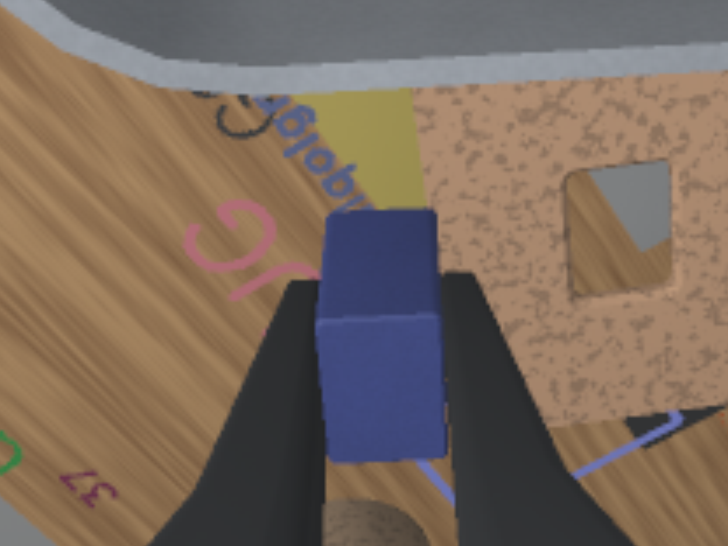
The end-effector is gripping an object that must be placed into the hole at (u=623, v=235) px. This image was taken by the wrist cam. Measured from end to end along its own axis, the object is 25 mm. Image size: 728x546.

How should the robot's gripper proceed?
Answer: Tilt the object's rear end 2 degrees right, pivoting on its leading end. Twist it 4 degrees counterclockwise, as seen from its rear end. Move the object 32.8 mm right and 9.6 mm away from the camera. Then slide it straight in.

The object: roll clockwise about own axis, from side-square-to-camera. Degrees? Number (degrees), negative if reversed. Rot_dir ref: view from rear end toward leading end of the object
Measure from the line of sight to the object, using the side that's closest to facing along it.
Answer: -4
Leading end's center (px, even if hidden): (385,276)
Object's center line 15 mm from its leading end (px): (384,342)
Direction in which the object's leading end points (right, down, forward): [-0.05, -0.49, 0.87]
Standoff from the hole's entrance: 12.3 mm
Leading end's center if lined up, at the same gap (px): (641,282)
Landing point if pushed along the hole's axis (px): (382,229)
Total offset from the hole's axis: 34.1 mm
